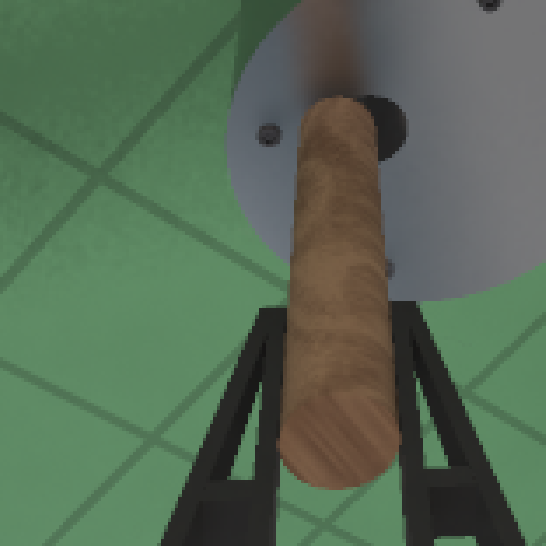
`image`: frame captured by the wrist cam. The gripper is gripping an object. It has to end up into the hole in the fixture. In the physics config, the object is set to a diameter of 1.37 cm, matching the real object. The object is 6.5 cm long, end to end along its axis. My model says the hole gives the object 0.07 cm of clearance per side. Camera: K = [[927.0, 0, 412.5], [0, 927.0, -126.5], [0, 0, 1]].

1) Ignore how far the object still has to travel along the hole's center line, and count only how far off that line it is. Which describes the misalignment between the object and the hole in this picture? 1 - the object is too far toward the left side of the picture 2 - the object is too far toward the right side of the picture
1

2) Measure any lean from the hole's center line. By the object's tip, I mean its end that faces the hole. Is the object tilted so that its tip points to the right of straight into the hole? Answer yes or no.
yes

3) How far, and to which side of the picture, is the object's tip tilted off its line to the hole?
2° to the right

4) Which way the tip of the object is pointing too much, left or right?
It points too much to the right.

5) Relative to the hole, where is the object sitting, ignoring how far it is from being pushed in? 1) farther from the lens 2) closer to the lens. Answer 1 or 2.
2

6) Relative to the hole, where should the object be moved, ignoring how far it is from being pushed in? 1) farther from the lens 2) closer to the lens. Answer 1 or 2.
1

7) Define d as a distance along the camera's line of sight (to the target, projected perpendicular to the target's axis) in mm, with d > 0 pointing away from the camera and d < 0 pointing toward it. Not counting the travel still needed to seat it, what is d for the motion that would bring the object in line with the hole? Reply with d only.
3

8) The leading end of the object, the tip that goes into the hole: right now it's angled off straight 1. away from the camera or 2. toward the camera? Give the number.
1
